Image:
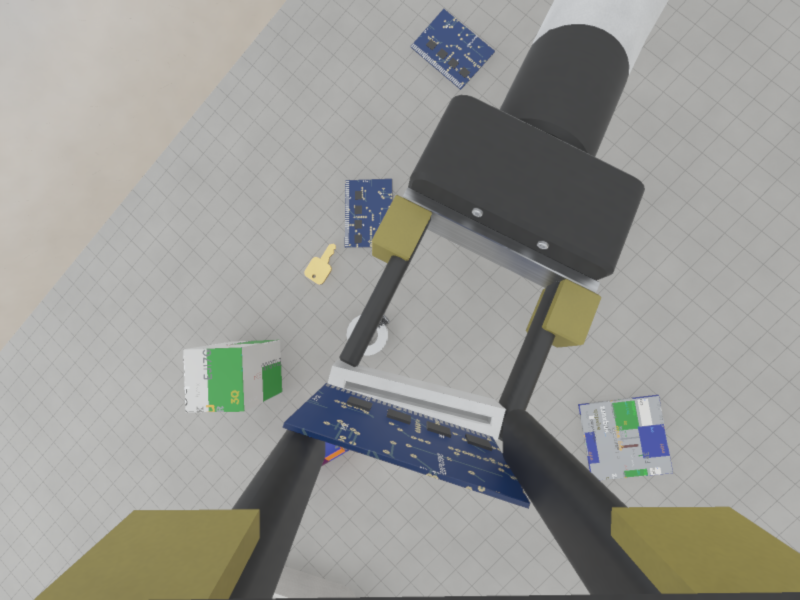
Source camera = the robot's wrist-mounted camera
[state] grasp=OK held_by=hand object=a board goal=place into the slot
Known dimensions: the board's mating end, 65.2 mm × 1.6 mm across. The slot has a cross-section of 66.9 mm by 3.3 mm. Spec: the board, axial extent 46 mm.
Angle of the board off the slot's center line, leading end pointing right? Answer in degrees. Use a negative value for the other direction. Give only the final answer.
4

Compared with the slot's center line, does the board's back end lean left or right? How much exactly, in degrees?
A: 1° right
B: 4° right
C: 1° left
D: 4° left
D

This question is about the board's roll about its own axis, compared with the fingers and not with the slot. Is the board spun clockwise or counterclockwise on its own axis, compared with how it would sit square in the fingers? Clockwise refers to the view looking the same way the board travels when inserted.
Clockwise

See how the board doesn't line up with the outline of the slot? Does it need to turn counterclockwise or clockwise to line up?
counterclockwise

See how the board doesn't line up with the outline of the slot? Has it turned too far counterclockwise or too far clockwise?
clockwise

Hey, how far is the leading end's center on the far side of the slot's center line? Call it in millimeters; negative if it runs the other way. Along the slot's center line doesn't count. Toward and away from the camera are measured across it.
-5

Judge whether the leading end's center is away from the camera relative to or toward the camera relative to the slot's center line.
Toward
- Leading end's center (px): [408, 411]
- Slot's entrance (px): [418, 403]
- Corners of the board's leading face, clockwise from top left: [329, 383], [489, 435], [488, 439], [327, 387]
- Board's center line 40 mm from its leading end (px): [405, 455]
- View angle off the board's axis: 16°
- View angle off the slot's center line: 16°
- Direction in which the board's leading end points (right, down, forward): [0.04, 0.00, 1.00]
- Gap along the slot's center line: 25 mm
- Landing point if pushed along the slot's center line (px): [404, 394]
